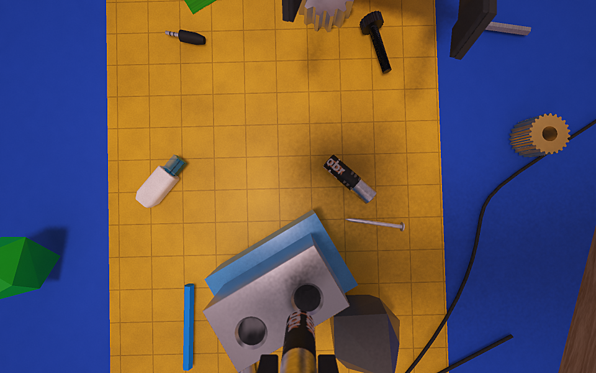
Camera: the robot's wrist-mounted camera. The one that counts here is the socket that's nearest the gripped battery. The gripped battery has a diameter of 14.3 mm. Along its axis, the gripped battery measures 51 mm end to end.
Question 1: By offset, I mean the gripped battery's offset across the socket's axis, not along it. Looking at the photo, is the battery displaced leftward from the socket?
Yes

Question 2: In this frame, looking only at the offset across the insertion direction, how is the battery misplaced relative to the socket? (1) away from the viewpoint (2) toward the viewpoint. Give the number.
1

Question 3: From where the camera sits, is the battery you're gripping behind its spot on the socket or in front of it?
Behind
